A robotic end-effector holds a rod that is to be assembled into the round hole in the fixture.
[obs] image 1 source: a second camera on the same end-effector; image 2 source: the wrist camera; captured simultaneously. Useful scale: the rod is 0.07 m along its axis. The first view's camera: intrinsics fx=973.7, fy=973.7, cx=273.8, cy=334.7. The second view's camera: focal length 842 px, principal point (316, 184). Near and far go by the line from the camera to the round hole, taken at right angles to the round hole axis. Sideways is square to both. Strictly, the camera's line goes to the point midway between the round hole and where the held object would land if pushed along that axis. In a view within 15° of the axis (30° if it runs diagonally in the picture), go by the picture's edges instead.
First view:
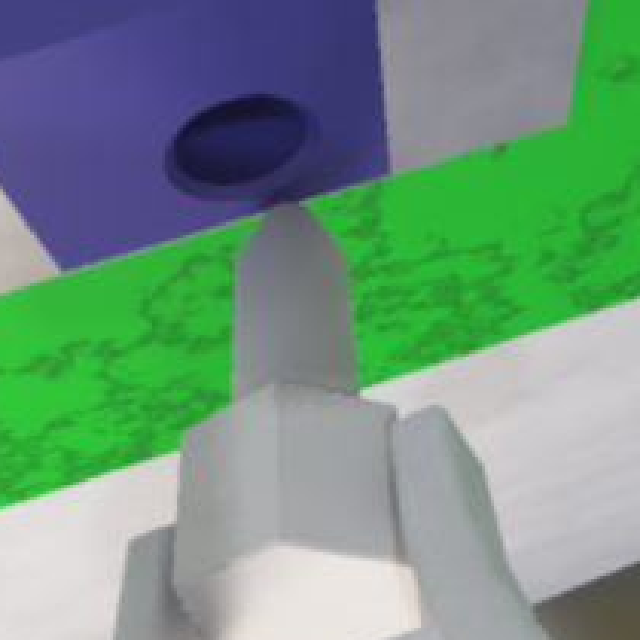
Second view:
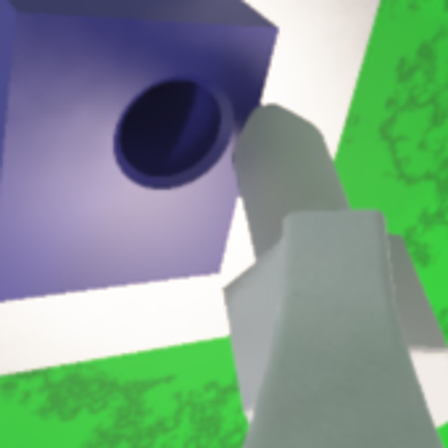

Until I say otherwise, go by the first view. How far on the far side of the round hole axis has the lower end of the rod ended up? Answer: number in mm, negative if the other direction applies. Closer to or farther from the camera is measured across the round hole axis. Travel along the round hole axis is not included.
18.8

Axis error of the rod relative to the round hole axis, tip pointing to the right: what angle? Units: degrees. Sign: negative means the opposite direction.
10.2

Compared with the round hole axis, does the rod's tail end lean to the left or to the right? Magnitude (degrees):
10.2° left

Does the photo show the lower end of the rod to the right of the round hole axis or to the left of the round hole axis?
right

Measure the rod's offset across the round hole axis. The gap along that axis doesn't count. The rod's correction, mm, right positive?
-4.0 mm

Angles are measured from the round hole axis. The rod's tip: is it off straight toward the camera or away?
Away, by 16.0°.

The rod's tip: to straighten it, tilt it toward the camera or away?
Toward, by 16.0°.

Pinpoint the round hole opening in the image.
(243, 151)

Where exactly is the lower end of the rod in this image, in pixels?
(289, 221)

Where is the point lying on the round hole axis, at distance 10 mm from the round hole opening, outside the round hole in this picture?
(258, 204)

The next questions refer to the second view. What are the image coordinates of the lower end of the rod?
(269, 120)

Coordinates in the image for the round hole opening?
(175, 134)

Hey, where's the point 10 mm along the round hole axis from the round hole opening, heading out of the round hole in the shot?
(196, 159)

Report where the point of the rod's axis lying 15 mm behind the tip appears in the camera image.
(283, 167)

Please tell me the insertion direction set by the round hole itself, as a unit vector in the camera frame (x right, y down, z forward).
[-0.51, -0.50, 0.70]

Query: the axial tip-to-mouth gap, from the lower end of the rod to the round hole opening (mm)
2.3

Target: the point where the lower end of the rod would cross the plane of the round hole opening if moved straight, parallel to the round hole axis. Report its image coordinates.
(264, 115)

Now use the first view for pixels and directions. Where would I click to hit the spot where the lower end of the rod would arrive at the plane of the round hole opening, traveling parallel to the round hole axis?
(286, 210)

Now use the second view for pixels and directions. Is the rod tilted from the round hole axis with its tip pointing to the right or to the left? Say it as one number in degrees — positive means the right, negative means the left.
18.2
